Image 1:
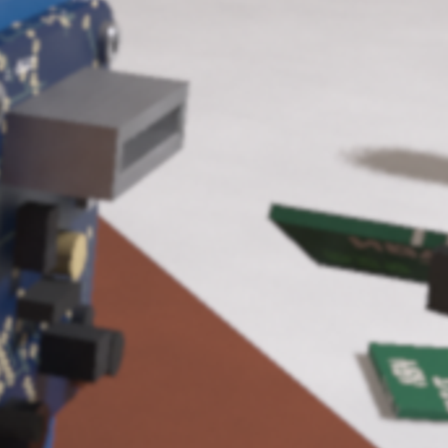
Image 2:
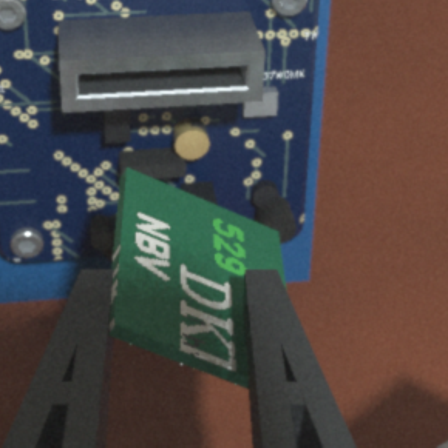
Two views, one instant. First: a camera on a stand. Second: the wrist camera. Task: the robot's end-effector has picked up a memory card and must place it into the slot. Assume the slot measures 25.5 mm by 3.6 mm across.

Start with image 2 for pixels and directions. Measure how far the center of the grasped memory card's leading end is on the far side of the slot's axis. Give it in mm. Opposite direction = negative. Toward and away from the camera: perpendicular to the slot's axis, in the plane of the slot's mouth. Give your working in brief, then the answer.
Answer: Image 2: leading end at (200, 204), slot at (163, 81)
Image 1: leading end at (293, 235), slot at (152, 139)
Let g be the gap along the axis, d the offset away from image 2's camera, and s the offset to the right in image 2
s ≈ 1.6 mm
In image 2 it looks 18.0 mm out along the axis: 0.5 g + 0.87 d - 0.01 s = 18.0
In image 1 it looks 18.8 mm out along the axis: 0.97 g + 0.1 d + 0.23 s = 18.8
Solving: g = 17.9 mm, d = 10.4 mm
Final answer: 10.4
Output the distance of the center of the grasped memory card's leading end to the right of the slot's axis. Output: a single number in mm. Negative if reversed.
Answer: 1.6
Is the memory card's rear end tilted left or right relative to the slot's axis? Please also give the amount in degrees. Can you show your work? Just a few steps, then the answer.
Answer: Leading end at (200, 204)
30 mm back along its center line: (205, 354)
If it were straight, that would be at (233, 356)
The difference has a component of 27.5 px left
At about 8.66 px/mm, that's 27.5 / 8.66 = 3.2 mm
Its rear end leans asin(3.2 / 30) = 6° that way, so its leading end points right
Final answer: 6° left
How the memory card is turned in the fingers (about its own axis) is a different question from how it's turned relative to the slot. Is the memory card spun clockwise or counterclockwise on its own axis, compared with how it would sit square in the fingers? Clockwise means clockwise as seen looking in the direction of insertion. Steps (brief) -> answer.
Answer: Across its leading end, its midline runs from (123, 171) to (274, 236)
Square in the fingers, that would run from (115, 204) to (285, 204)
So it's rolled about 27° clockwise
Final answer: Clockwise
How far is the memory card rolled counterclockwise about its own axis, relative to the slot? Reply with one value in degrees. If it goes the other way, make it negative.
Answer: -27
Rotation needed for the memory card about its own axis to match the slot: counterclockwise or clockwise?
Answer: Counterclockwise
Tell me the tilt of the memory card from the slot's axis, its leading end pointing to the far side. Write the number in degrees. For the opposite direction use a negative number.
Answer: 2
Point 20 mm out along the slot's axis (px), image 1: (313, 163)
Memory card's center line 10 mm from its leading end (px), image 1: (372, 248)
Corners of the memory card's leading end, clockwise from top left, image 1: (270, 202), (319, 250), (315, 265), (265, 219)
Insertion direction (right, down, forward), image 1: [-0.95, -0.16, 0.27]
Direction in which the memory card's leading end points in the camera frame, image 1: [-0.91, -0.17, 0.38]
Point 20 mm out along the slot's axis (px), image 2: (177, 154)
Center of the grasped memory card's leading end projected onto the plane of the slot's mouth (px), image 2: (185, 136)
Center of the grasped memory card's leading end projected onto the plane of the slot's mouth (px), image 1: (153, 212)
